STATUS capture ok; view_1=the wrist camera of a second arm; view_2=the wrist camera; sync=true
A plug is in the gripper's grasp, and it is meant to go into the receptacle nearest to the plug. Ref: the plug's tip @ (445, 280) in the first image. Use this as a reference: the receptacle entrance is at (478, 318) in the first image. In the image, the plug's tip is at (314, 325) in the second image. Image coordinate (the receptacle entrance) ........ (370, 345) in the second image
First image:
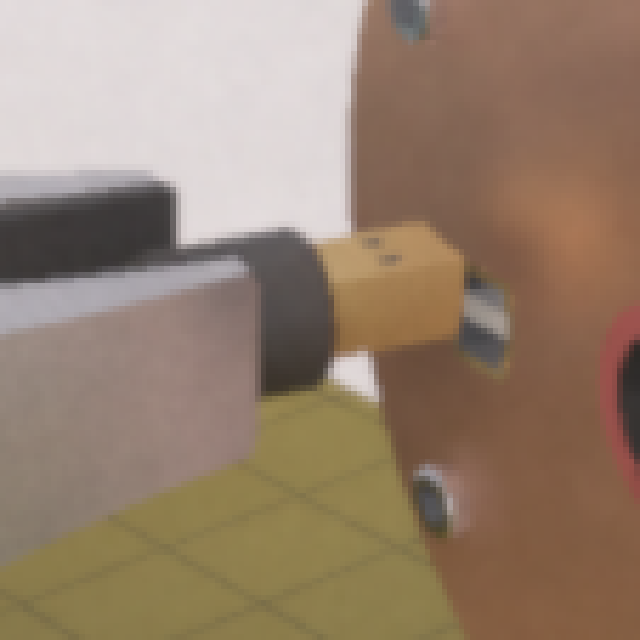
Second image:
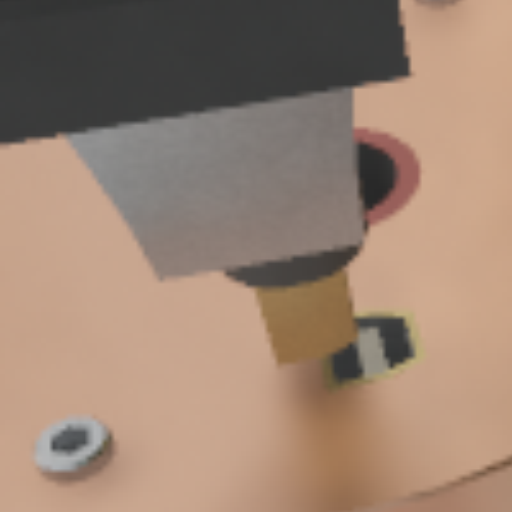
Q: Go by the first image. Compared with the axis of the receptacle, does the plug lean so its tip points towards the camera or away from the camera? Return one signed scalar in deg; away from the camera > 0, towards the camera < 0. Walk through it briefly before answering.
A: Tip at (445, 280)
10 mm back along its center line: (330, 302)
If it were straight, that would be at (339, 312)
The difference has a component of 6.8 px away from the camera
At about 5.9 px/mm, that's 6.8 / 5.9 = 1.2 mm
Its rear end leans asin(1.2 / 10) = 7° that way, so its tip points towards the camera
Answer: -7

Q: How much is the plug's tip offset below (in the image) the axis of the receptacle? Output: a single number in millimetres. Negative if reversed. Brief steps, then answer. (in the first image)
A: Tip at (445, 280), receptacle at (478, 318)
Gap along the axis ≈ 3.3 mm
Pushed straight in, it lands at (479, 270)
Its miss has a component of 46.3 px up in the image
Scale that way ≈ 12.22 px/mm
Offset = 46.3 / 12.22 = 3.8 mm
Answer: -3.8

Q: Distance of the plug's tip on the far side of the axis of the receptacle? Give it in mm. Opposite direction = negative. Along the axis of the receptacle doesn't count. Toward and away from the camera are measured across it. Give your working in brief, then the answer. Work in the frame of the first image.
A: The first image: tip at (445, 280), receptacle at (478, 318)
The second image: tip at (314, 325), receptacle at (370, 345)
Let g be the gap along the axis, d the offset away from the first image's camera, and s the offset downward in the first image
s ≈ -3.8 mm
In the first image it looks 1.7 mm out along the axis: 0.87 g + 0.5 d = 1.7
In the second image it looks 2.7 mm out along the axis: 0.75 g - 0.58 d + 0.33 s = 2.7
Solving: g = 3.4 mm, d = -2.5 mm
Answer: -2.5

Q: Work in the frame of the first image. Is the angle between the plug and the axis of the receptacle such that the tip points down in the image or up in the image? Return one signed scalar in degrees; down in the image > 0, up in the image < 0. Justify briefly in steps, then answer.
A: Tip at (445, 280)
10 mm back along its center line: (330, 302)
If it were straight, that would be at (339, 312)
The difference has a component of 12.4 px up in the image
At about 12.57 px/mm, that's 12.4 / 12.57 = 1.0 mm
Its rear end leans asin(1.0 / 10) = 6° that way, so its tip points down in the image
Answer: 6

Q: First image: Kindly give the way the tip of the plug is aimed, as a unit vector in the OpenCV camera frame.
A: [0.86, -0.14, 0.48]

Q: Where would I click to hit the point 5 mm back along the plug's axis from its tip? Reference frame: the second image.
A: (305, 290)

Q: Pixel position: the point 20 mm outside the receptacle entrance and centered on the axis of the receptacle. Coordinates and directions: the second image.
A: (339, 172)

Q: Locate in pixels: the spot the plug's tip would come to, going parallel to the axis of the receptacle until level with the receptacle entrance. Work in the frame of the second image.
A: (320, 352)

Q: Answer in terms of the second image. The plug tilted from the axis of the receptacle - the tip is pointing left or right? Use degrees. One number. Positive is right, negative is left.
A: 2
